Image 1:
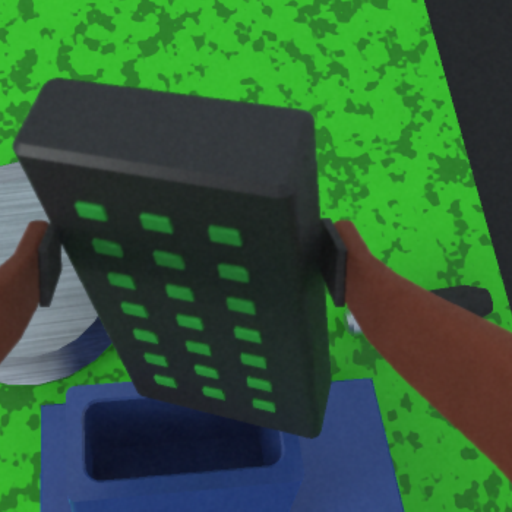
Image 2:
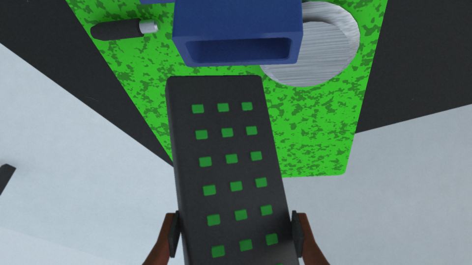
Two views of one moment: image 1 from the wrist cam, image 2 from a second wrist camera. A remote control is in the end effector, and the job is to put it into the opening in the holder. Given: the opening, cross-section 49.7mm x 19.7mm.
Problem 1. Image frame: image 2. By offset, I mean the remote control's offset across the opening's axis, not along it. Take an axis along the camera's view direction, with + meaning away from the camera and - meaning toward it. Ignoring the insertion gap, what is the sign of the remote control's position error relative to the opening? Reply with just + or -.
+

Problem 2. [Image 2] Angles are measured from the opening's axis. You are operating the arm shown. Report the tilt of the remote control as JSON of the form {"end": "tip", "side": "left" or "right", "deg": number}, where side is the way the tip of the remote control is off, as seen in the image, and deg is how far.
{"end": "tip", "side": "left", "deg": 10.2}

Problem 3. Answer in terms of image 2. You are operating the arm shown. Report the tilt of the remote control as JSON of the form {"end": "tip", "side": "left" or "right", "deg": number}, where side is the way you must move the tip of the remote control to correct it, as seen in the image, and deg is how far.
{"end": "tip", "side": "right", "deg": 10.2}

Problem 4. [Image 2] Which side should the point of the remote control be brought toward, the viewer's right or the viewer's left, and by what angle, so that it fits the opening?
The viewer's right, 10.2°

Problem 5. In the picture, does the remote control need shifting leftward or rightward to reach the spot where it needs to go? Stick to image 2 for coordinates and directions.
It needs shifting rightward.

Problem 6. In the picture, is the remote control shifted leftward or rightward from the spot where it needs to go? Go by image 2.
It's shifted leftward.

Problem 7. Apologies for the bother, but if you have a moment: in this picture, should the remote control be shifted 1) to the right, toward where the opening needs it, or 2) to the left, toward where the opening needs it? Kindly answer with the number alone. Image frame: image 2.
1

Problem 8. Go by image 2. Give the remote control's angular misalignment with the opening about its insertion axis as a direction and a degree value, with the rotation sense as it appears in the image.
clockwise 22.7 deg

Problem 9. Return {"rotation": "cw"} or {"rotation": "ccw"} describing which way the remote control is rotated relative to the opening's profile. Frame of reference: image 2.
{"rotation": "cw"}

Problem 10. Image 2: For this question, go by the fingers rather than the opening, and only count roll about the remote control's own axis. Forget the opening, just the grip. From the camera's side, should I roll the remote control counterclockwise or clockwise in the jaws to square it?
counterclockwise

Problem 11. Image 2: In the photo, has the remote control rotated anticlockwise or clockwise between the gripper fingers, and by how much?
It has rotated 17.6° clockwise between the fingers.

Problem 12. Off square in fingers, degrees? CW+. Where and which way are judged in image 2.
+17.6°
